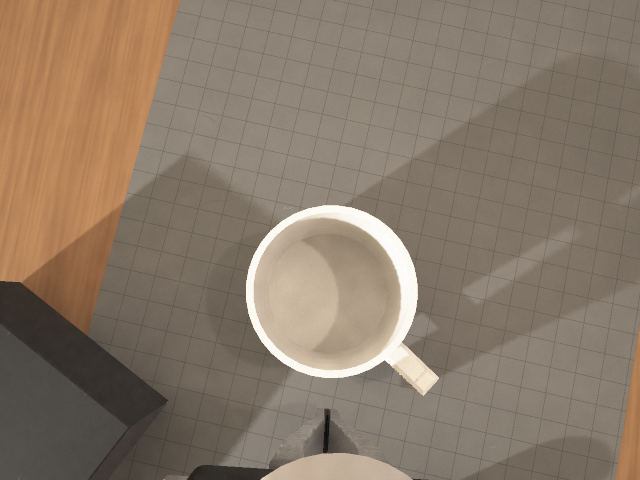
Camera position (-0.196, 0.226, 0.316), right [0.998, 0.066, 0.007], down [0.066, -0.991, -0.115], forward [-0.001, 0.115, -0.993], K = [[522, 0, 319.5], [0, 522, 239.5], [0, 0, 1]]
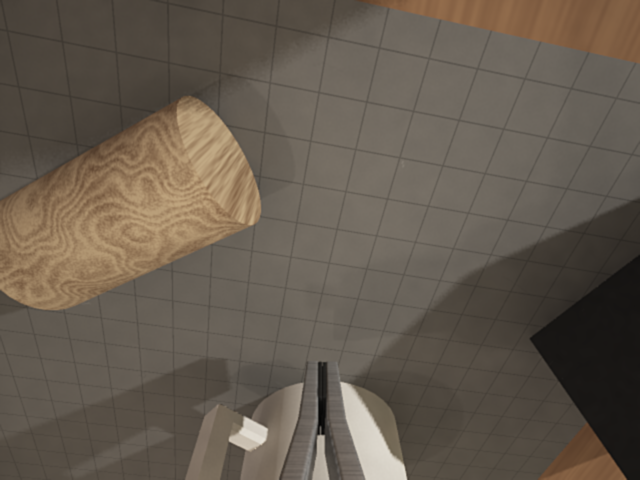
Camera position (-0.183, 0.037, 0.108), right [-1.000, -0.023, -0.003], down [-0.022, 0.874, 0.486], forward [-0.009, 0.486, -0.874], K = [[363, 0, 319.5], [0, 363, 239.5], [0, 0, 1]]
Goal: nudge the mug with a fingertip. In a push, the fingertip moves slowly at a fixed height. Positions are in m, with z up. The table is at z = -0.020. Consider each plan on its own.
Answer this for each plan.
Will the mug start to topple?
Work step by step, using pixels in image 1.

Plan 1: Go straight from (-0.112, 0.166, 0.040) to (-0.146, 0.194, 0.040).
Center of mass: (336, 299)
Path: (473, 429) to (409, 367)
The push is 0.060 m up, and the edge of the base is 0.047 m past the center of mass.
Tipping takes table friction over about 0.8, and most tables have less.
Answer: No

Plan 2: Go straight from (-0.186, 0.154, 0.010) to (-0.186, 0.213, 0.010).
Center of mass: (336, 299)
Path: (325, 428) to (332, 322)
The push is 0.030 m up, and the edge of the base is 0.044 m past the center of mass.
Tipping takes table friction over about 1.5, and most tables have less.
Answer: No
